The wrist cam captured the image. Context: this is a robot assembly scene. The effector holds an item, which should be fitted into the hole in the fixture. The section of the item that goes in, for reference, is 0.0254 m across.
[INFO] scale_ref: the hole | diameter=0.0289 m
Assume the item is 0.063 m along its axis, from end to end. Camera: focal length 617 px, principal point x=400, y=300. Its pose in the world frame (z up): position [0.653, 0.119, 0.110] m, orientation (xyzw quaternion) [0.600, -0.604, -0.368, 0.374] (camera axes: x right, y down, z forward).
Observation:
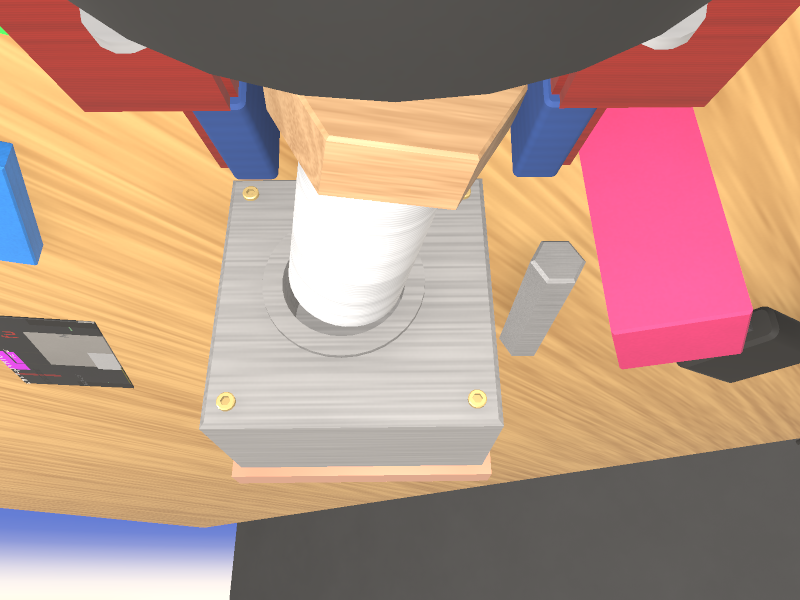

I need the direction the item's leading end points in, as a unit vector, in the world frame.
[-0.98, 0.20, 0.02]
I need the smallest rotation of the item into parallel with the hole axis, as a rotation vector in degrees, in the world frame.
[0, -1, 12]
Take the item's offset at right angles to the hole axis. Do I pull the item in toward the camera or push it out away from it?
Push it out away from the camera, 3.2 mm.
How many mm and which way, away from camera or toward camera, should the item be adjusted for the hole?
3.2 mm away from the camera.
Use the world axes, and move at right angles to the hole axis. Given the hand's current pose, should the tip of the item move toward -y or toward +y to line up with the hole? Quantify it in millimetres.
1.0 mm +y
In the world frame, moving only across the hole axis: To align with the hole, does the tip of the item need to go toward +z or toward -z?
-z
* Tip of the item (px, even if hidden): x=345, y=278
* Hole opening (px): x=343, y=279
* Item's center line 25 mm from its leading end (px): x=362, y=214
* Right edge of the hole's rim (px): x=404, y=269
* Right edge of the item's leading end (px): x=392, y=275
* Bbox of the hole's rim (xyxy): [282, 228, 404, 335]
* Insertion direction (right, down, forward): [0.00, 0.45, 0.89]
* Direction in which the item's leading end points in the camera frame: [-0.20, 0.46, 0.87]
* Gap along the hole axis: 6.0 mm
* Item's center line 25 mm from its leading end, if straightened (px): x=335, y=214
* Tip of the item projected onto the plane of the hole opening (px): x=347, y=291
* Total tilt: 12°
